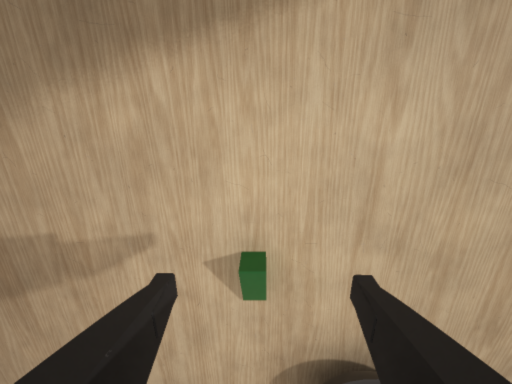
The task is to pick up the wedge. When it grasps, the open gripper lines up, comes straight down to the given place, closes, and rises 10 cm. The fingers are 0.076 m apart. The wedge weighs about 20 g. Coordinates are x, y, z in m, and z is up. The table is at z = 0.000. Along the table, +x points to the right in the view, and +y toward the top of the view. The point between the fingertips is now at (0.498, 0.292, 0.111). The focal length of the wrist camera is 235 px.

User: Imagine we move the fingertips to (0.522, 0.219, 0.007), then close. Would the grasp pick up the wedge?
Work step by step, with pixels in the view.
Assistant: Open fingertips: (247, 272) and (327, 272)
Their height above the table: 0.007 m
Way in: a finger hits the wedge at (239, 279).
Answer: No.

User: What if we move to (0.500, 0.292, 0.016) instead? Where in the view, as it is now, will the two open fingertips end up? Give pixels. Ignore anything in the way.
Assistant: (219, 204) and (312, 204)

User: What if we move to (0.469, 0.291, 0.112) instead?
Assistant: (111, 288) and (283, 290)
